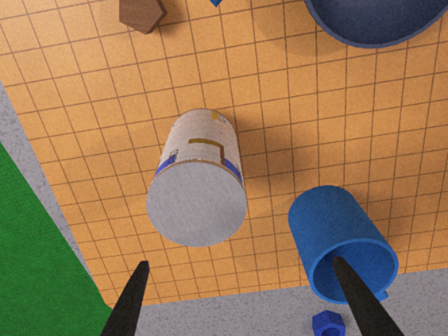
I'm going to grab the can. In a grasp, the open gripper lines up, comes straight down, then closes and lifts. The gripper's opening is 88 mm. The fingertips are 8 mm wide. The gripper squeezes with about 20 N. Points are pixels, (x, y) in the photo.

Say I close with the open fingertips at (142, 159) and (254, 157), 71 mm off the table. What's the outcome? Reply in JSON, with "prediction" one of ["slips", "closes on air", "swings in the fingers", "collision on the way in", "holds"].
{"prediction": "holds"}
